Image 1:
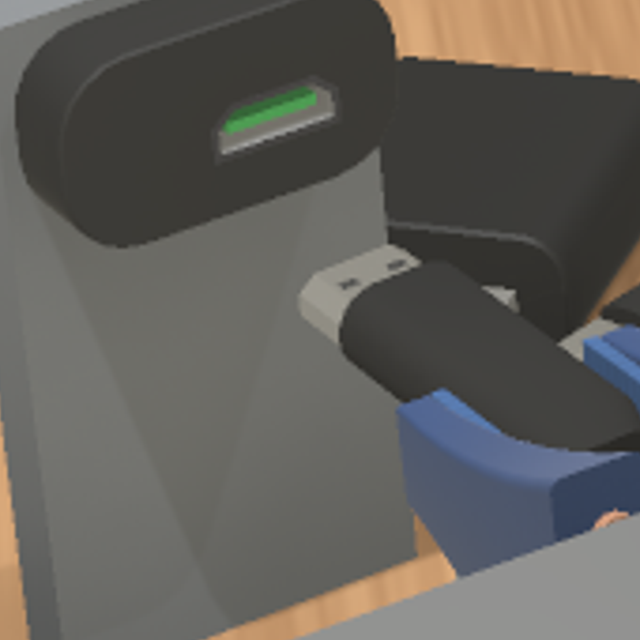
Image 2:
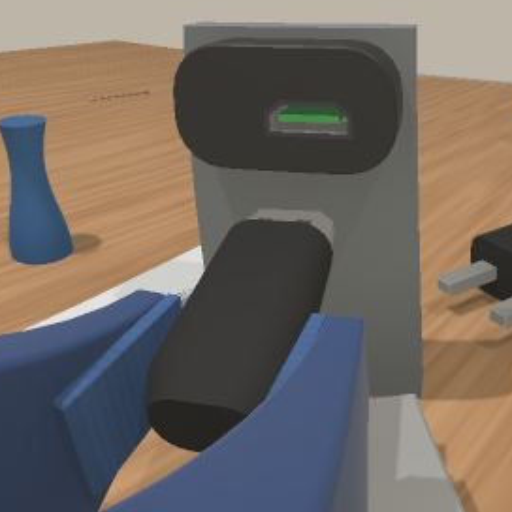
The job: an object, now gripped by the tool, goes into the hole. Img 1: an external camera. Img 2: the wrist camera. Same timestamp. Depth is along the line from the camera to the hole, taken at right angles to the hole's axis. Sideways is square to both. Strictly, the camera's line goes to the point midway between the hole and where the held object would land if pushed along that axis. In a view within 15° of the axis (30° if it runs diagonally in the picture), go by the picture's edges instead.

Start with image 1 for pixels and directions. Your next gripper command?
Tilt the object's rear end 5° towards the camera, pivoting on its tip. Move the object 9 mm up in the image and 10 mm towards the camera. Then guide it straight in.
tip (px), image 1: (351, 275)
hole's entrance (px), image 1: (275, 116)
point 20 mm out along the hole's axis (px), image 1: (368, 183)
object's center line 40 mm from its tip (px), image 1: (566, 439)
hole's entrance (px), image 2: (307, 119)
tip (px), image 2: (290, 221)
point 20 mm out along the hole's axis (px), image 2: (275, 151)
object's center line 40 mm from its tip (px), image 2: (223, 383)
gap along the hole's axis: 14 mm
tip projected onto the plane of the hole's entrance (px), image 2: (310, 191)
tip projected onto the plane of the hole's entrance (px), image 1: (286, 225)
